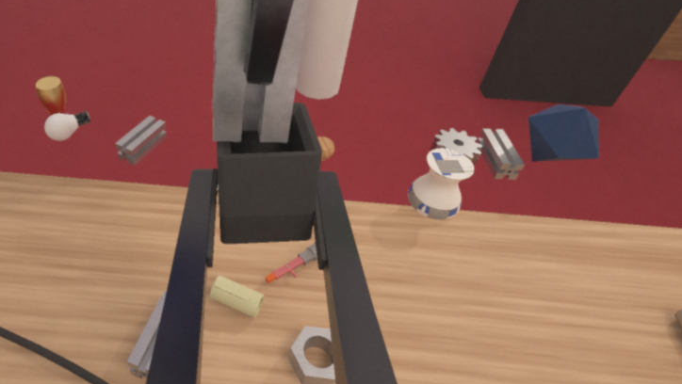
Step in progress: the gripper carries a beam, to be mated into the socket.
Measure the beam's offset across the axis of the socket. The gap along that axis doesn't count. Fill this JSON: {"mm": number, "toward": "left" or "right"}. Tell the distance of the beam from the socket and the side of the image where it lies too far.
{"mm": 5.0, "toward": "left"}

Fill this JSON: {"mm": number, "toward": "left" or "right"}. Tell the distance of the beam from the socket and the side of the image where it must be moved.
{"mm": 5.0, "toward": "right"}

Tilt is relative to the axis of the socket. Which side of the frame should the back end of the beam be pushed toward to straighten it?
Left

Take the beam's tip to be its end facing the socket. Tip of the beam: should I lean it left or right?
Right.

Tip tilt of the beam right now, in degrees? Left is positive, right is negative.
+4°
